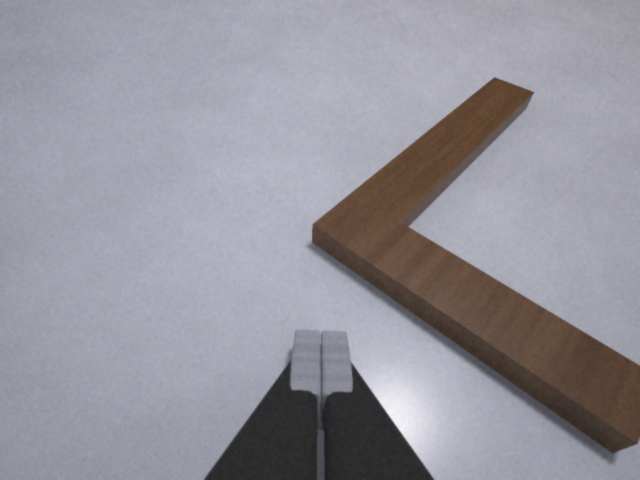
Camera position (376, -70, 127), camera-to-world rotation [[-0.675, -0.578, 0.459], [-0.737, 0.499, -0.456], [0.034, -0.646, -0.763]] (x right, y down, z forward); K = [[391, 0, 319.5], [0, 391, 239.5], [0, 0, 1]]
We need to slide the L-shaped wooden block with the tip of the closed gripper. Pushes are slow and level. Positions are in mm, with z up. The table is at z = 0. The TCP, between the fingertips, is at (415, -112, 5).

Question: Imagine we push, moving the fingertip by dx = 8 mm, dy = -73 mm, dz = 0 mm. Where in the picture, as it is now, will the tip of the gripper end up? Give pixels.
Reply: (433, 226)

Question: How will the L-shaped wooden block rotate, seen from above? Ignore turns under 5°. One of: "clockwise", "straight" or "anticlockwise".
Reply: straight

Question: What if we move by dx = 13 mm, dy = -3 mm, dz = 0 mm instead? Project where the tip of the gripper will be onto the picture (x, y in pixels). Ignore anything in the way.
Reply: (301, 314)

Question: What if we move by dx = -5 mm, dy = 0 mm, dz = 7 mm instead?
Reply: (331, 345)
